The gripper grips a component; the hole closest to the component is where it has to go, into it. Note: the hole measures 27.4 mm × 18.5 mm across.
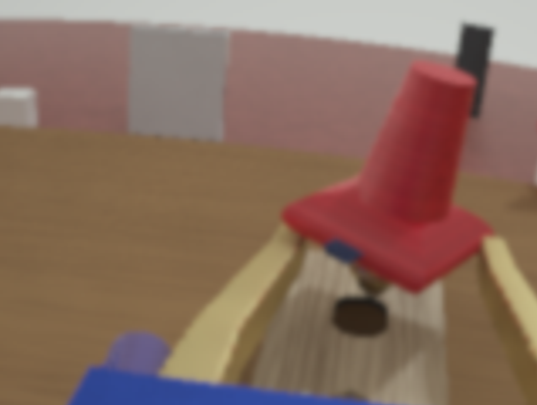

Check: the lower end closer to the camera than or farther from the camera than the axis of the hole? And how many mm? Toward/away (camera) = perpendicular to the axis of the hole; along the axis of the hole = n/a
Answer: Closer, 0.1 mm
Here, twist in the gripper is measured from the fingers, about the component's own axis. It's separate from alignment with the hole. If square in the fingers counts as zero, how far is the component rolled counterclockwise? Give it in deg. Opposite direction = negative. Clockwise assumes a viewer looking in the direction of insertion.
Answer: -27.7
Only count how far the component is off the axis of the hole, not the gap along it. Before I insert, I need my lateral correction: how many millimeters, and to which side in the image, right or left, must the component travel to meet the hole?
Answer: 3.0 mm, left
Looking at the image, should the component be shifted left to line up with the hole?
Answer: Yes
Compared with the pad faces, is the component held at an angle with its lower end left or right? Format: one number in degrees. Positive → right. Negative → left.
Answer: -8.8
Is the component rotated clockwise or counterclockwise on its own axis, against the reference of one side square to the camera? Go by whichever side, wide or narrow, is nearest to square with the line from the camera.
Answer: Clockwise
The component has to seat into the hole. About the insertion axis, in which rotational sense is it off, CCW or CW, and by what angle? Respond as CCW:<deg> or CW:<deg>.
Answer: CW:27.7
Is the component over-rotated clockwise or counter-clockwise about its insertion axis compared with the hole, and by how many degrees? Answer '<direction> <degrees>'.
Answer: clockwise 27.7
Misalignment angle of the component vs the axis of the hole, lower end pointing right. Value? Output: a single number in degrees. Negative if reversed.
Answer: -8.8
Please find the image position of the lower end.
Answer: (373, 288)
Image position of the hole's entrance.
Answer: (360, 315)
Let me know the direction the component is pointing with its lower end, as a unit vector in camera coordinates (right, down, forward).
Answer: [-0.26, 0.79, 0.55]
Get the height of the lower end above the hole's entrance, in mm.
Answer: 10.8 mm
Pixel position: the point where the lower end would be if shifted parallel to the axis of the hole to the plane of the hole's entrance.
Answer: (369, 316)
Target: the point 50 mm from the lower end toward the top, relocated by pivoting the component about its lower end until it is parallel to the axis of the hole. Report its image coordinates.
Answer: (394, 140)
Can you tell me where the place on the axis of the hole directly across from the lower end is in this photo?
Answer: (364, 286)
